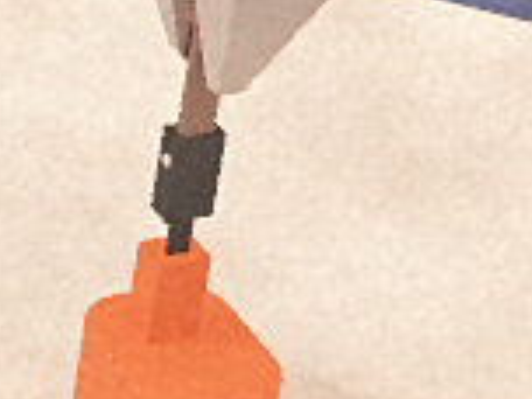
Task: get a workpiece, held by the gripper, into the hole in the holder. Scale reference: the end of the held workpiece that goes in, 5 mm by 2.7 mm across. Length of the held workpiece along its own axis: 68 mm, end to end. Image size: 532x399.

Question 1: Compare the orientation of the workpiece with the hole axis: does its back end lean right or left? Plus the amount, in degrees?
0.0 degrees

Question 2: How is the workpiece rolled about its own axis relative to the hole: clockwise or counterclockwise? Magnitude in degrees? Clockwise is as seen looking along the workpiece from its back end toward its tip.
Hard to tell from this view: probably between 38.0 degrees clockwise and 22.0 degrees counterclockwise. I'd look again from closer, or from another side.

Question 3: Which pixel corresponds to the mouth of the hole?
(175, 249)

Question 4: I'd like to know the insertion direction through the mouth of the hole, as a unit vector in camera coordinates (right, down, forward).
[-0.09, 0.80, 0.60]

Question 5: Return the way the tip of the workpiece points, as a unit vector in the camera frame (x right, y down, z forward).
[-0.09, 0.80, 0.60]

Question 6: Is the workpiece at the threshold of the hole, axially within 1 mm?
yes

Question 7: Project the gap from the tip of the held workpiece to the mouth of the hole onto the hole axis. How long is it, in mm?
0.1 mm

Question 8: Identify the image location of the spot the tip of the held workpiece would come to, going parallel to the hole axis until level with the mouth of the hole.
(175, 249)

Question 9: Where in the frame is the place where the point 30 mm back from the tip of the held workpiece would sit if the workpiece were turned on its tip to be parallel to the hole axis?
(196, 121)
